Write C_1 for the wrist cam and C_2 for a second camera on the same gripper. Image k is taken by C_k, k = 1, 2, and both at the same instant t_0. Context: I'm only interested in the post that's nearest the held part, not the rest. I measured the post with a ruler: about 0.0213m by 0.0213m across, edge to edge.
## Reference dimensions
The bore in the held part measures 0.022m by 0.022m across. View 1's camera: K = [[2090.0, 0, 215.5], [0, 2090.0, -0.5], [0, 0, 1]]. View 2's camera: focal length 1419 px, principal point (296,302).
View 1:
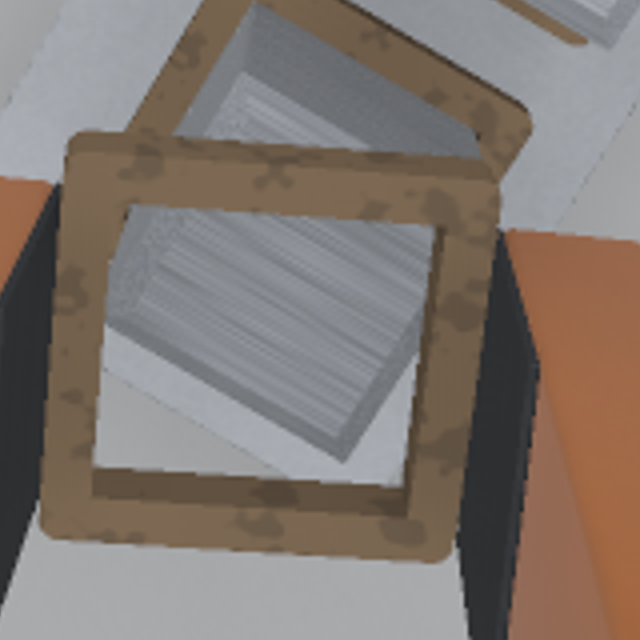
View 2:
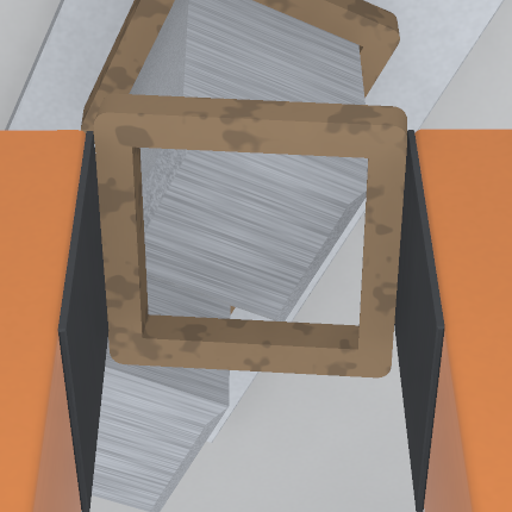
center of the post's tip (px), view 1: (293,279)
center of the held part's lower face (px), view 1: (262,336)
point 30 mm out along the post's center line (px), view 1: (283,440)
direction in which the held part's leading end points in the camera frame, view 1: [-0.03, -0.30, 0.95]
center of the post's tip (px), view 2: (236,235)
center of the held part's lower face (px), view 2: (253,229)
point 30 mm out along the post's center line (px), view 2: (234,453)
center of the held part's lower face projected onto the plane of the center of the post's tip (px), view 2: (253,210)
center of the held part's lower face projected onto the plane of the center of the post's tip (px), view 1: (263,321)
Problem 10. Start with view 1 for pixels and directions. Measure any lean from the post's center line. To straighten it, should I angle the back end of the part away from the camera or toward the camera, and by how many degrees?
Toward the camera, 7 degrees
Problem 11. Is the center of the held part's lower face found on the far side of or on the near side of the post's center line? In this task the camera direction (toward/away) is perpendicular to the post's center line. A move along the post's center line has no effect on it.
far side
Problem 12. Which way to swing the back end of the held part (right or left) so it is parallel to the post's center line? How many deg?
left, 5°
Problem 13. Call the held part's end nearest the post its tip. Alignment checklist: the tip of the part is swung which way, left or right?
left
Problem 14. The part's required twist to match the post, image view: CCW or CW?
CW
